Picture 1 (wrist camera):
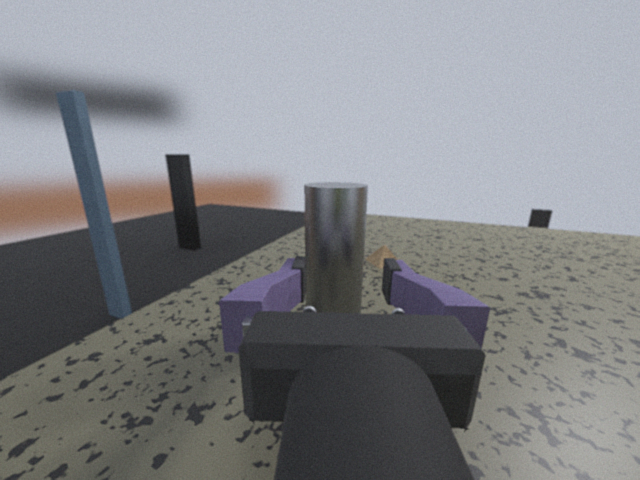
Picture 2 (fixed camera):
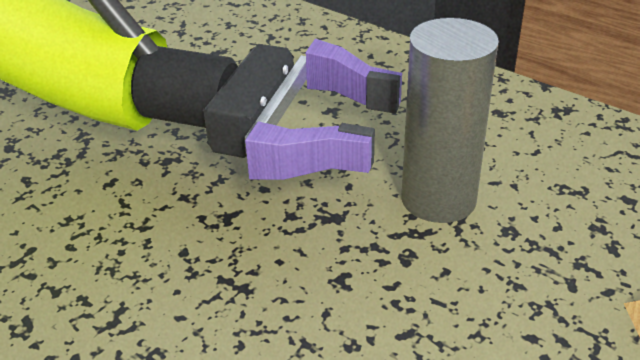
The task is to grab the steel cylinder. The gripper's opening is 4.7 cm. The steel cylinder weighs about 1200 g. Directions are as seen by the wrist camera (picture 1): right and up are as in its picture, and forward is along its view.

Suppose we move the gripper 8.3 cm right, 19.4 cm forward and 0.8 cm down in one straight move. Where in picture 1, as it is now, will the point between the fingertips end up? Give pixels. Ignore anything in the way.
[393, 261]

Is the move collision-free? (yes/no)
no

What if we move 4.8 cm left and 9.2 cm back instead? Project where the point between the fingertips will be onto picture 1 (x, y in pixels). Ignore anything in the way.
[202, 313]

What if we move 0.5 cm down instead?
[344, 282]

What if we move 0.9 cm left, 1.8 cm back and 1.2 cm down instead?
[330, 298]

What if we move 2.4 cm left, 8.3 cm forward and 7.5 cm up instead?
[310, 181]

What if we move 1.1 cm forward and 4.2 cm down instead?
[342, 335]

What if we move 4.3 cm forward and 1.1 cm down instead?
[339, 280]

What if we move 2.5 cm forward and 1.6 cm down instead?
[341, 291]

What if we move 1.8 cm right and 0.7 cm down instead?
[373, 285]
